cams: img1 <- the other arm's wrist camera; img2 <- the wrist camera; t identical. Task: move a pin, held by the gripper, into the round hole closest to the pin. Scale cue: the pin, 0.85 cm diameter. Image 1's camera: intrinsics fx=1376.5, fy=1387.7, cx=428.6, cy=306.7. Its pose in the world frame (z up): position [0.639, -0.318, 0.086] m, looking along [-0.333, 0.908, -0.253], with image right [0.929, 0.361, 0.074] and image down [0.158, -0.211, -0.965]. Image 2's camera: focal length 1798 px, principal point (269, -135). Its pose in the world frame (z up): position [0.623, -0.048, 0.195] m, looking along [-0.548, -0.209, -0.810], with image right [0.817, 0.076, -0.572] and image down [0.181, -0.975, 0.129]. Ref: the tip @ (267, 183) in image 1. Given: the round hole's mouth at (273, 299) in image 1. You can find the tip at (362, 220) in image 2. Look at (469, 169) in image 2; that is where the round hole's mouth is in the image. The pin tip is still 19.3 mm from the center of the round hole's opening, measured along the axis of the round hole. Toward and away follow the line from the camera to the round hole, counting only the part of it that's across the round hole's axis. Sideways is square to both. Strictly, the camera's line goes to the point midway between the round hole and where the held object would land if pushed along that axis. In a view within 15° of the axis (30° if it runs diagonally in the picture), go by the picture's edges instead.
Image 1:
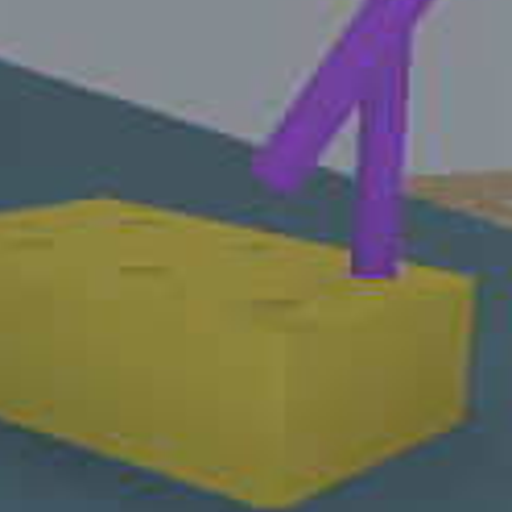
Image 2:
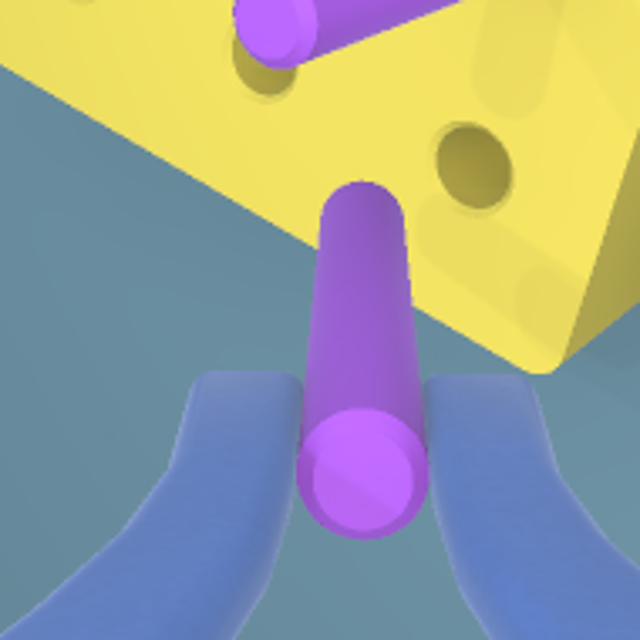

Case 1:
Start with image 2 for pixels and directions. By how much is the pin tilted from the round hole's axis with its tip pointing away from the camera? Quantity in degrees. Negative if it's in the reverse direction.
31
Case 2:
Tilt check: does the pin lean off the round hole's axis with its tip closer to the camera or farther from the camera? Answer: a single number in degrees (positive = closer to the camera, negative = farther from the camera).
-31
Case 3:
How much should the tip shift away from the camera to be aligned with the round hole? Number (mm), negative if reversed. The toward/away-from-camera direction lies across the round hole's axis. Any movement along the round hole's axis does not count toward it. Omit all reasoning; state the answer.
-1.6
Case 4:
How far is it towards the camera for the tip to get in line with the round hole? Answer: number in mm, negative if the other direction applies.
1.6
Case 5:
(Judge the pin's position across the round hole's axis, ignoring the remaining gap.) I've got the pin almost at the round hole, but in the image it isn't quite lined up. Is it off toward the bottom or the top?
top
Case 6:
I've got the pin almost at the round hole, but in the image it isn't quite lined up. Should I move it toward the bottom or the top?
bottom
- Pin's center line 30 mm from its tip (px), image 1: (376, 32)
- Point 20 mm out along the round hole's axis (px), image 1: (279, 180)
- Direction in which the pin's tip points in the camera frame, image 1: [-0.60, 0.77, 0.23]
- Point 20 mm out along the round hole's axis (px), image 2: (373, 222)
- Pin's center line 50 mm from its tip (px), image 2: (362, 380)
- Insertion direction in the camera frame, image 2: [0.57, -0.13, 0.81]
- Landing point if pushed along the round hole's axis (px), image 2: (454, 169)
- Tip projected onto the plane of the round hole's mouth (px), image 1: (262, 298)
